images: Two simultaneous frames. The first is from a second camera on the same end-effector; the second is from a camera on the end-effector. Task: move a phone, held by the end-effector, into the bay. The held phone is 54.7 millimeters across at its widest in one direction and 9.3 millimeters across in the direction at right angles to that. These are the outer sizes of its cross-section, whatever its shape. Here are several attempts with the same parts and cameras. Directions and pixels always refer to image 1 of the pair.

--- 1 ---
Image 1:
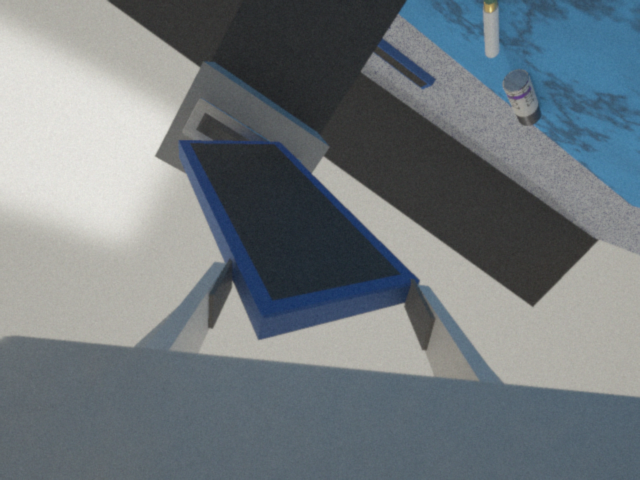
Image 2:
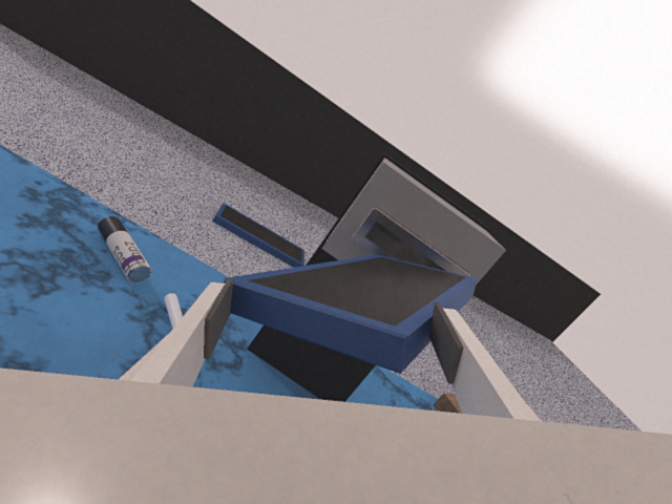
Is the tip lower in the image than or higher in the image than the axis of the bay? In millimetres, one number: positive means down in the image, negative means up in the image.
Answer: -3.9
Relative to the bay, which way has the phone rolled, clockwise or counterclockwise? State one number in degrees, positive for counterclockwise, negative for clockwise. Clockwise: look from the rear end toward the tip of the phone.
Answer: 27
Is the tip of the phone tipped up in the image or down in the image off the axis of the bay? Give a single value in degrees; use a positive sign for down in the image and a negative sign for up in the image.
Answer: -11

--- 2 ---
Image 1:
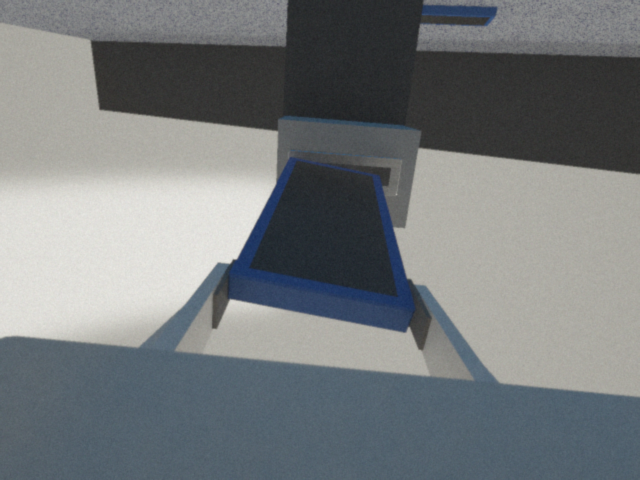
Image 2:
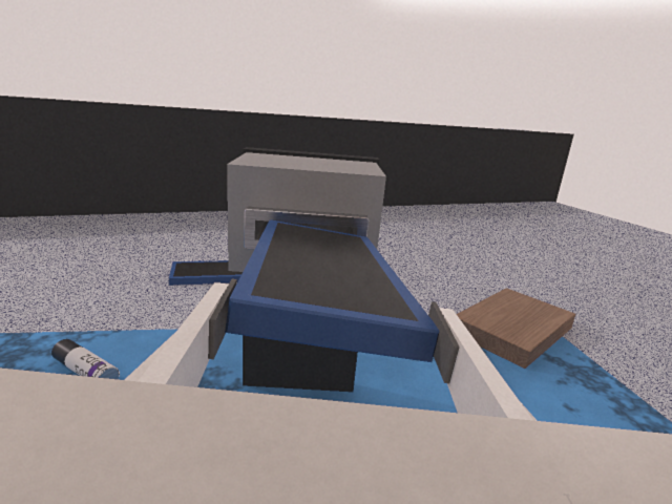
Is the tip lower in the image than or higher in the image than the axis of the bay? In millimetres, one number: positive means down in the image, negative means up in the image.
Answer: -0.8
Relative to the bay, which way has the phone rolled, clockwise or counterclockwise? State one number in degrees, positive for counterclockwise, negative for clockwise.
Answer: -7
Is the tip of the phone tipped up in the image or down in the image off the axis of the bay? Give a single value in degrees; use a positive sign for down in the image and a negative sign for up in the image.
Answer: -7

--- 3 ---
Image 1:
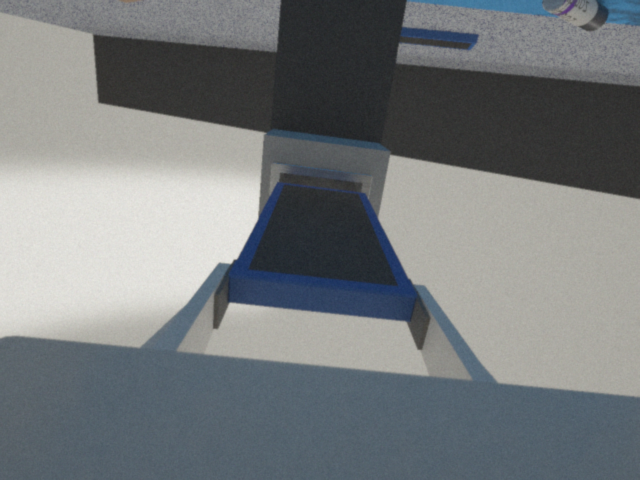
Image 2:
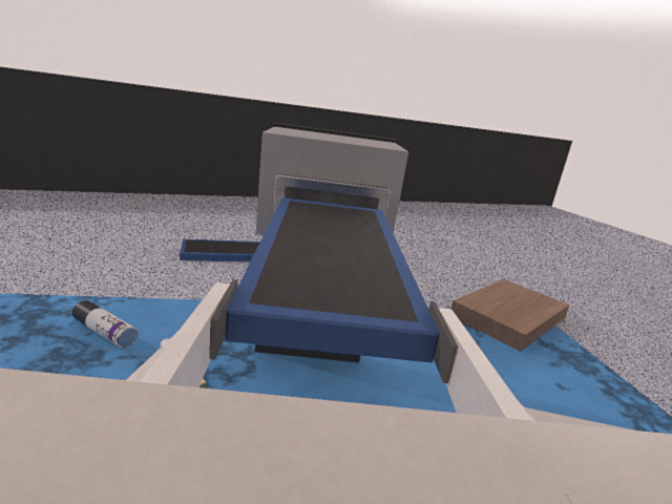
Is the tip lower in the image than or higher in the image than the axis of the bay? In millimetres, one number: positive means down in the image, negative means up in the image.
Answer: 0.0
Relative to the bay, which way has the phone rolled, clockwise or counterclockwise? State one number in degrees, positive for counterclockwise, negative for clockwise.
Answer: 0
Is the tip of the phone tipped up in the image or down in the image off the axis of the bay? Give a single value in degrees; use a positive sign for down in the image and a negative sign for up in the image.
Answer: 0
